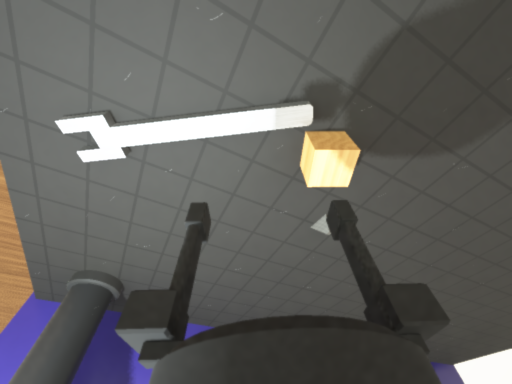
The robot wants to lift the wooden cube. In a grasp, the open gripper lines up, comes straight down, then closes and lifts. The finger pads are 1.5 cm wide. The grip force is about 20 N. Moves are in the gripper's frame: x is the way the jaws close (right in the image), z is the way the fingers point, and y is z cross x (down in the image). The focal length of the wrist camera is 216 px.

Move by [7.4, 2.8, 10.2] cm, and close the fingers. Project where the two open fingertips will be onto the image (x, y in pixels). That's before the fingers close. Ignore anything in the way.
[297, 163] and [364, 162]

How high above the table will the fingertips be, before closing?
3.1 cm

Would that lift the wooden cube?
Yes.
